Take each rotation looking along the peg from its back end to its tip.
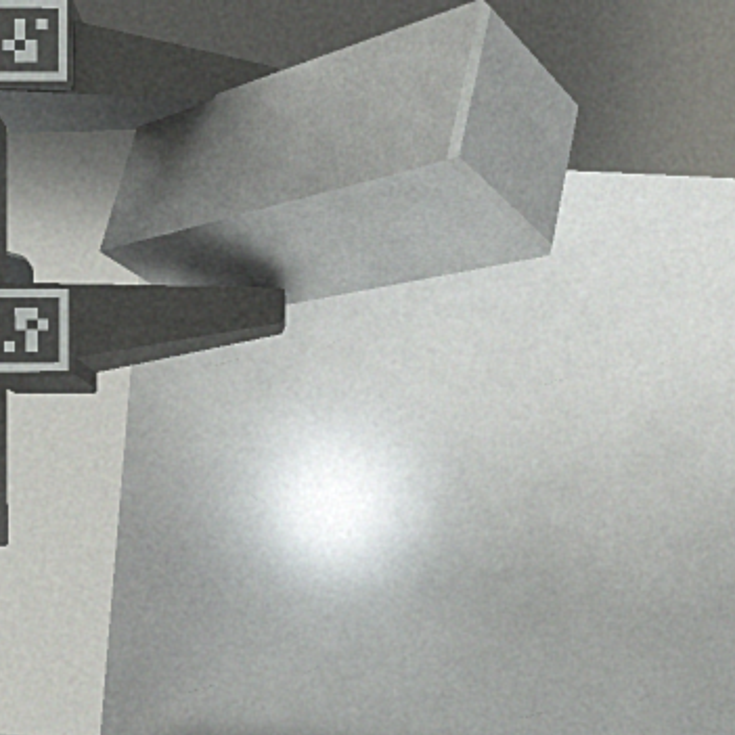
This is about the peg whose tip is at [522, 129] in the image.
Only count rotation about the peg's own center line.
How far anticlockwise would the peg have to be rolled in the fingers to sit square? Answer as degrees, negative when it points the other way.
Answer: -19
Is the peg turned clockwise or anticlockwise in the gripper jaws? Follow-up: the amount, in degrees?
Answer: anticlockwise, 19°
